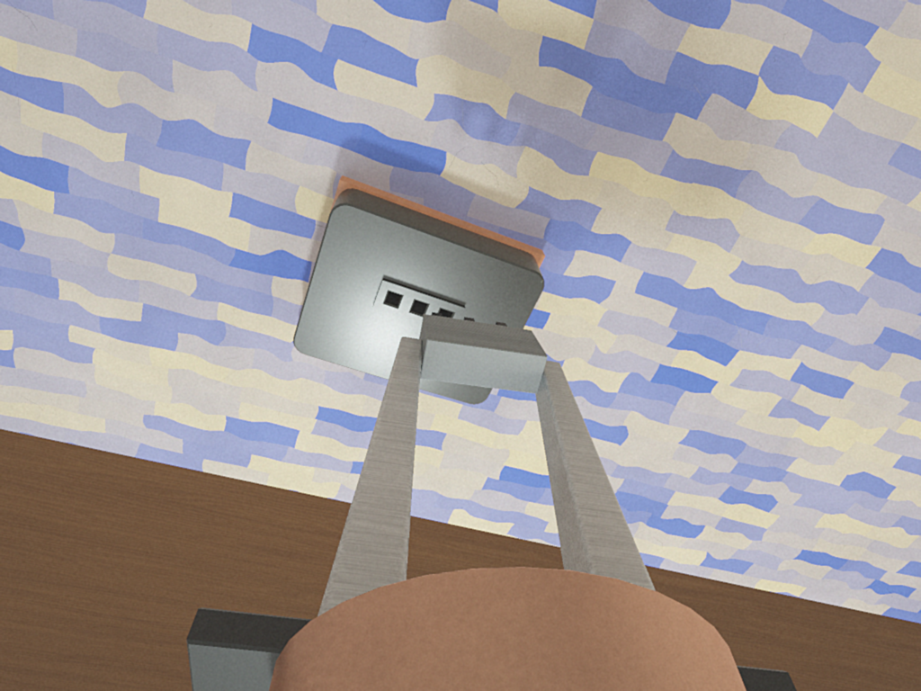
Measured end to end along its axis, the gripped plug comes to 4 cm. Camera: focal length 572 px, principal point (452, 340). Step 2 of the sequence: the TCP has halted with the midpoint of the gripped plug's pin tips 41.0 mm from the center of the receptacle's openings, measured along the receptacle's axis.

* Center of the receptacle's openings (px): (419, 308)
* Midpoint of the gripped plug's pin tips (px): (468, 322)
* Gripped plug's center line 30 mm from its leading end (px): (479, 354)
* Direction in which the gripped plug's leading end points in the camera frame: [-0.10, -0.37, 0.92]
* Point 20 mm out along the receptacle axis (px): (418, 330)
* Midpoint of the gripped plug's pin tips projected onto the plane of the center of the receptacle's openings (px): (462, 276)
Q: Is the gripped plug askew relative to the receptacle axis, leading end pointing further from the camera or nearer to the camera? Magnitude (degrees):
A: Further, 8 deg
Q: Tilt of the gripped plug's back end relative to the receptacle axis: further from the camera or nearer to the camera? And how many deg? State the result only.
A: Nearer, 8 deg
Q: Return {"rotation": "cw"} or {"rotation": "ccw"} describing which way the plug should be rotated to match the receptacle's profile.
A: {"rotation": "cw"}
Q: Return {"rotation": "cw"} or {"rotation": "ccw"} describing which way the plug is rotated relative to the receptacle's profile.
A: {"rotation": "ccw"}
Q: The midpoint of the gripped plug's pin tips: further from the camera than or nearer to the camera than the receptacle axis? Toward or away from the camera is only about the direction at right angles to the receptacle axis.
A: Nearer
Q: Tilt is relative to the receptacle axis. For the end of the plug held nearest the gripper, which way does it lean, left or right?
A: right
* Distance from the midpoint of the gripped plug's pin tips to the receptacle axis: 24 mm
